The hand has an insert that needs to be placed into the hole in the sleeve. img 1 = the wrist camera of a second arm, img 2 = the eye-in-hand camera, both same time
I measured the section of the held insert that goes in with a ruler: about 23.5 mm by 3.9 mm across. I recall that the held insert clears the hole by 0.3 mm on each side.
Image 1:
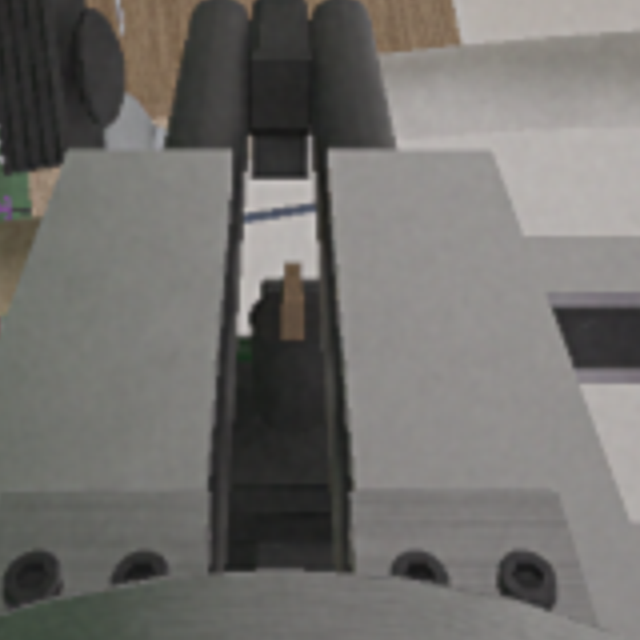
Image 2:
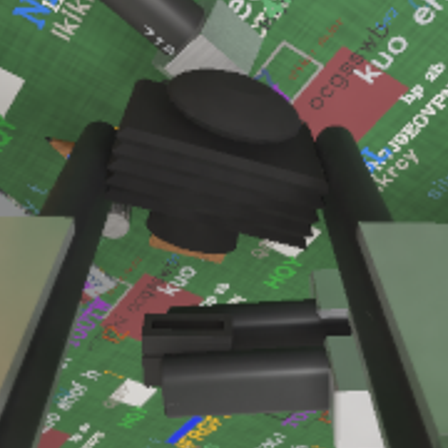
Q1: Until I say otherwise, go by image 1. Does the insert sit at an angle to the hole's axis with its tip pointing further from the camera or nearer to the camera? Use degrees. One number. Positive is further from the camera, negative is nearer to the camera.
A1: 15.8
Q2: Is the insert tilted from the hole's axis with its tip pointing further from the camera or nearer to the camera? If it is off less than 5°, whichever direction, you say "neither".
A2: further
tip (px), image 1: [292, 280]
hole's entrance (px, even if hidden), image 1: [280, 138]
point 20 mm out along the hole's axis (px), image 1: [280, 232]
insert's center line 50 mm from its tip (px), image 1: [292, 532]
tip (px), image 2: [185, 251]
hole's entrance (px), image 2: [187, 324]
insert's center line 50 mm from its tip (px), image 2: [233, 109]
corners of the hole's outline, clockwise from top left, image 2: [152, 319], [223, 320], [223, 329], [151, 328]
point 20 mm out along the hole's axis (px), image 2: [187, 275]
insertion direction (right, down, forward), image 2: [-0.02, 0.93, 0.37]
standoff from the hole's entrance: 31.1 mm
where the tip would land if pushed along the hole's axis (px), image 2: [185, 330]
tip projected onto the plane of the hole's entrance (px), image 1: [293, 137]
